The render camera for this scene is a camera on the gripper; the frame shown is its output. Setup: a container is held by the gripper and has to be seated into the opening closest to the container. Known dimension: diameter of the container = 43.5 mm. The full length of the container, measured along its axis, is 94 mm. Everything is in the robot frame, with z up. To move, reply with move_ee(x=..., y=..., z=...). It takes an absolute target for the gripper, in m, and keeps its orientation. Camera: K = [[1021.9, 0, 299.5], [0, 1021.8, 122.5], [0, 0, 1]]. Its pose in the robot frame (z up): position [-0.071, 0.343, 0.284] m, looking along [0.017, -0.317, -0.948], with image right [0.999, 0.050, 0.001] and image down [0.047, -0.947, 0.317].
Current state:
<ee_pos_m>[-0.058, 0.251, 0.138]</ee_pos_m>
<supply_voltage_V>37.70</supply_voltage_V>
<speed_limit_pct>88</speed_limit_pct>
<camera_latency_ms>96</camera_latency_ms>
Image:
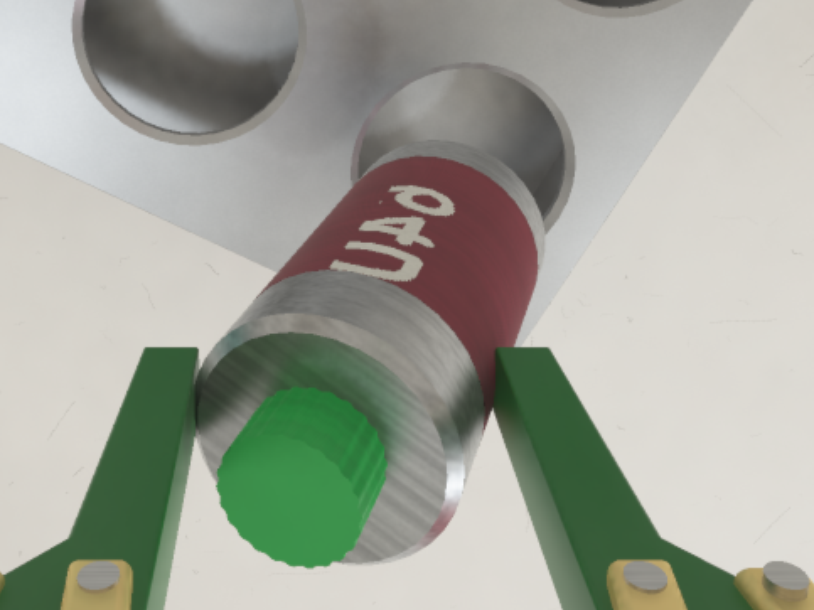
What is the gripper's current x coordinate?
-0.058 m
